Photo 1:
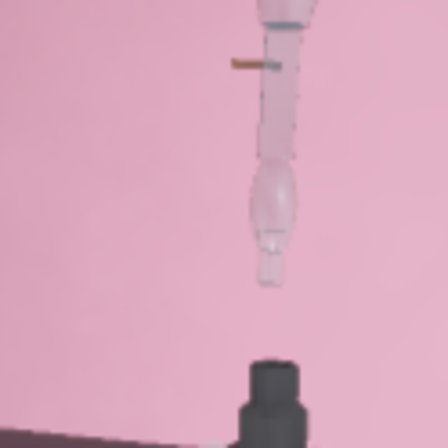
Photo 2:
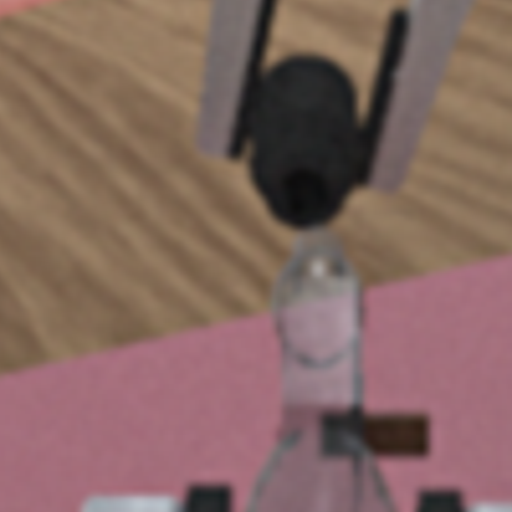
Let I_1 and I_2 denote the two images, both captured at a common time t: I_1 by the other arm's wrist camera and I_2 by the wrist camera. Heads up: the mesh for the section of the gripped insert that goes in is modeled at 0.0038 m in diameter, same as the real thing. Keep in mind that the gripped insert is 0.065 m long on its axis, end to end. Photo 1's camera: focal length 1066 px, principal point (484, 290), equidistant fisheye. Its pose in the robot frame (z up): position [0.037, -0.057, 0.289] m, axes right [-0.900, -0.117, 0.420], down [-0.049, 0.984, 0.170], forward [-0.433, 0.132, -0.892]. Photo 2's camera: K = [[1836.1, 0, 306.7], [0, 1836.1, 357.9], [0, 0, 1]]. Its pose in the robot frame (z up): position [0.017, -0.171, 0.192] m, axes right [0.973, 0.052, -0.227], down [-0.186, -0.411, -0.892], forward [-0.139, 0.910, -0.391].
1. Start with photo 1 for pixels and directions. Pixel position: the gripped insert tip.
(269, 284)

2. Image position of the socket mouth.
(274, 363)

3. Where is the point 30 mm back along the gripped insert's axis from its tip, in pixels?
(281, 72)

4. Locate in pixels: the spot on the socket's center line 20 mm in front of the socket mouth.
(280, 223)

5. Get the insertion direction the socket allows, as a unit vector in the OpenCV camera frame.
[-0.06, 0.99, 0.10]

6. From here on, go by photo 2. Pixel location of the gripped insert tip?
(318, 247)

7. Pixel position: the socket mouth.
(304, 193)

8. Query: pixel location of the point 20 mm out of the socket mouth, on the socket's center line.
(303, 292)

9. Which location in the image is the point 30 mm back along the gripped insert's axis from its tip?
(319, 426)

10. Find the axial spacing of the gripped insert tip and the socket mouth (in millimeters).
11.3 mm

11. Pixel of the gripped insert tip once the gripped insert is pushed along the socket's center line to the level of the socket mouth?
(317, 194)

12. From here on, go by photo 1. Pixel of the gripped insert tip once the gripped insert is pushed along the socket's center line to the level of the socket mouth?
(267, 362)

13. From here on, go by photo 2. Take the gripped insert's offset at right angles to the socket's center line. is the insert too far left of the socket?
no

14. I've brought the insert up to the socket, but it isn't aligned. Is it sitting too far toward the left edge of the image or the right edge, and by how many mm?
The right edge, 1.1 mm

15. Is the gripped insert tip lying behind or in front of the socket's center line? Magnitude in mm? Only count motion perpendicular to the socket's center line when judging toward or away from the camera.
behind, 0.1 mm
